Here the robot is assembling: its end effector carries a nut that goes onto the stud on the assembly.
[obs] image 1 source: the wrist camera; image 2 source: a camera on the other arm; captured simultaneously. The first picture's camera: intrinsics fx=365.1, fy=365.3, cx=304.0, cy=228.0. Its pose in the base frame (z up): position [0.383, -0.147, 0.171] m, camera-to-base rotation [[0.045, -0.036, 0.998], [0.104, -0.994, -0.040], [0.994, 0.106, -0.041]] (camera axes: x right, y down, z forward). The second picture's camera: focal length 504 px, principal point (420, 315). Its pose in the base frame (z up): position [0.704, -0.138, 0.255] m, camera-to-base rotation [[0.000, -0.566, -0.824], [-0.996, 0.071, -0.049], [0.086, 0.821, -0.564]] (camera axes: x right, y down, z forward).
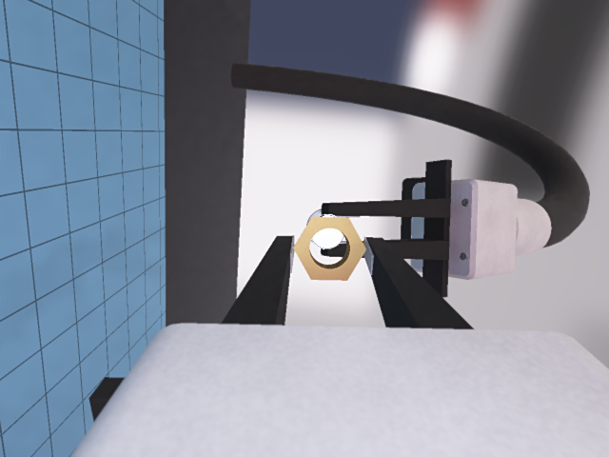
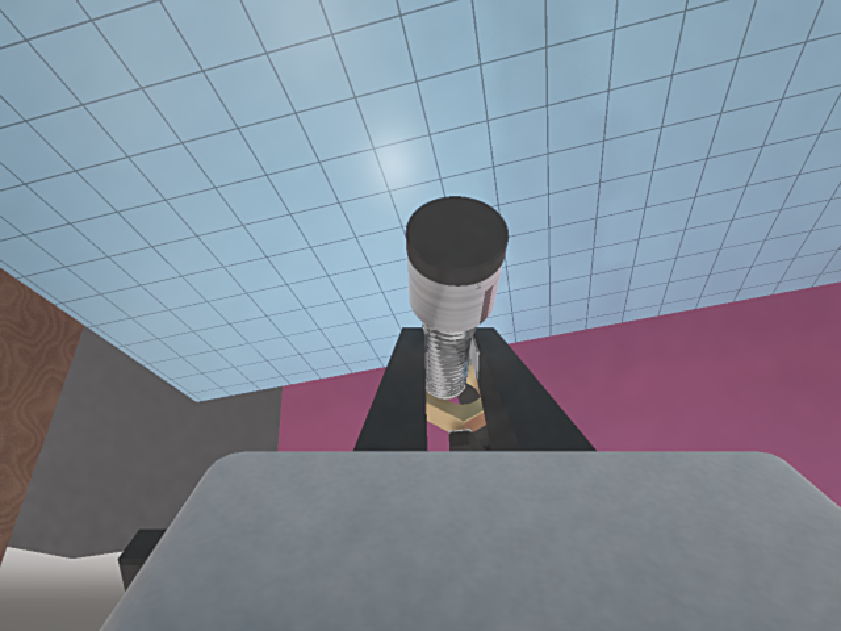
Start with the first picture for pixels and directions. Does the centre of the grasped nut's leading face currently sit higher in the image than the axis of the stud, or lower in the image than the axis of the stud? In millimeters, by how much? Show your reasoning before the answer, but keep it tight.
Leading end at (328, 245), stud at (327, 231)
Gap along the axis ≈ 1.8 mm
Pushed straight on, it lands at (328, 245)
Its miss has a component of 13.7 px toward the bottom of the picture
Scale that way ≈ 2.24 px/mm
Offset = 13.7 / 2.24 = 6.1 mm
So: 6.1 mm lower
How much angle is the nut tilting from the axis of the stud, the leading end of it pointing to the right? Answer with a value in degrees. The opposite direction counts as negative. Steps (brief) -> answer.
Leading end at (328, 245)
10 mm back along its center line: (329, 248)
If it were straight, that would be at (328, 247)
The difference has a component of 0.8 px to the right
At about 2.42 px/mm, that's 0.8 / 2.42 = 0.3 mm
Its tail end leans asin(0.3 / 10) = 2° that way, so its leading end points to the left
So: -2
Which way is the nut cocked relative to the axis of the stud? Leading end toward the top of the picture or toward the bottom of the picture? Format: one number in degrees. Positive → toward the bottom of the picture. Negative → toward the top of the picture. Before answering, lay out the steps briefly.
Leading end at (328, 245)
10 mm back along its center line: (329, 248)
If it were straight, that would be at (328, 247)
The difference has a component of 0.0 px toward the bottom of the picture
At about 2.41 px/mm, that's 0.0 / 2.41 = 0.0 mm
Its tail end leans asin(0.0 / 10) = 0° that way
So: 0
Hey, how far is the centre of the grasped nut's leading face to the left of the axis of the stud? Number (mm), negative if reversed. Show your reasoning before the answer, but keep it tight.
Leading end at (328, 245), stud at (327, 231)
Gap along the axis ≈ 1.8 mm
Pushed straight on, it lands at (328, 245)
Its miss has a component of 1.0 px to the right
Scale that way ≈ 2.25 px/mm
Offset = 1.0 / 2.25 = 0.4 mm
So: -0.4
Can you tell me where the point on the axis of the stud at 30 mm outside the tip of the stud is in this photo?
(328, 235)
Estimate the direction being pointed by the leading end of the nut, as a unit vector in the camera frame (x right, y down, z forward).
[0.01, -0.04, 1.00]
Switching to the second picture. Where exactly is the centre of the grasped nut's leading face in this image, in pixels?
(461, 383)
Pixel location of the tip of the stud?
(444, 379)
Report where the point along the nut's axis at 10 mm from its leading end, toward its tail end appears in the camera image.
(459, 396)
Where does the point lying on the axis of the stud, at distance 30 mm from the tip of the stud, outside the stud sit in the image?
(441, 414)
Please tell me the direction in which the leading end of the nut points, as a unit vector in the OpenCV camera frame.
[0.00, -0.59, -0.81]
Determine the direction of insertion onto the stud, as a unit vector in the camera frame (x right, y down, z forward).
[0.00, -0.56, -0.83]
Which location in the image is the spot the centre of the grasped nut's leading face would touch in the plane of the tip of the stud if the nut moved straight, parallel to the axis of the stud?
(462, 381)
